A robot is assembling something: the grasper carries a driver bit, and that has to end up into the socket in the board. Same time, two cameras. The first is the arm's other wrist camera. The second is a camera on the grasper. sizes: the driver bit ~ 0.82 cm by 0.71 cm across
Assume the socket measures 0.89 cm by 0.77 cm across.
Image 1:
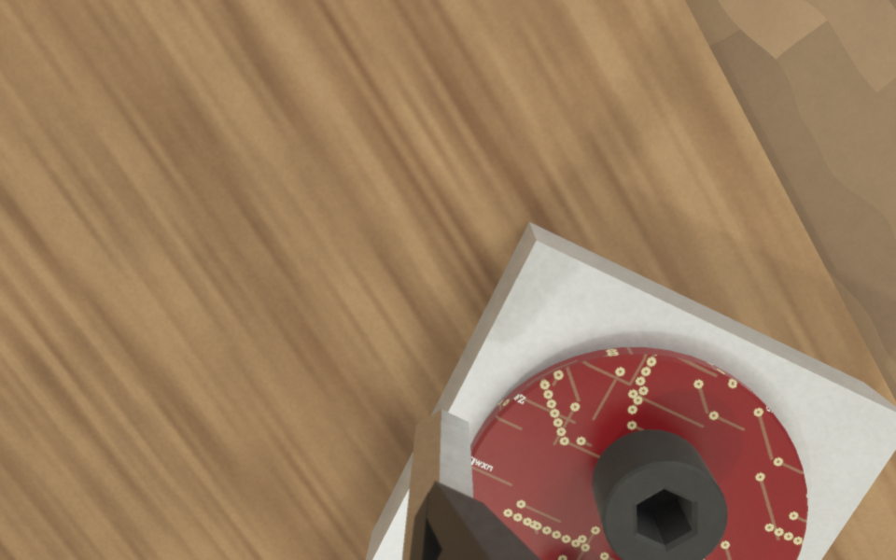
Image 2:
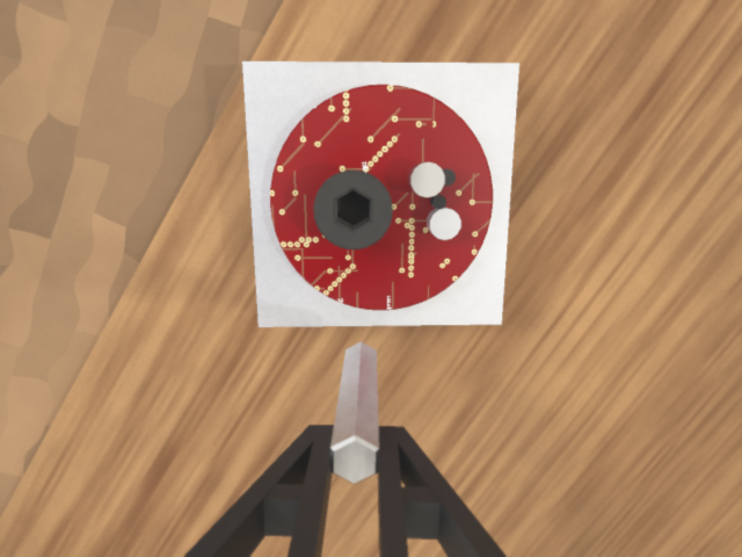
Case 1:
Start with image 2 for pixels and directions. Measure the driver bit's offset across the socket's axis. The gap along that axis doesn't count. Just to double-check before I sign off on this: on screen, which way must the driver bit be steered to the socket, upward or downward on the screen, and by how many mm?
Upward, 34 mm
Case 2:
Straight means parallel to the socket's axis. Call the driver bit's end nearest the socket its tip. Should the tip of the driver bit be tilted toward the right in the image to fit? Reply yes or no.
no
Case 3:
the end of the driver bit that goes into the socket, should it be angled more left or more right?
left
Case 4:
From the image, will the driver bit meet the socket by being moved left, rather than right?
Yes
